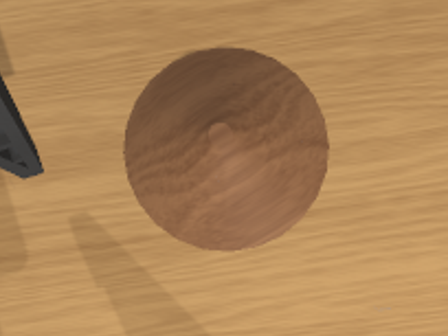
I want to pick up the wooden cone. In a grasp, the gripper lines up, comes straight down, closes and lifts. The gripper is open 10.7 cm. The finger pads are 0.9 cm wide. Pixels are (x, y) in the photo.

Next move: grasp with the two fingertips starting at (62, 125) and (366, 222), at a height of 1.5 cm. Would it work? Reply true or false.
false
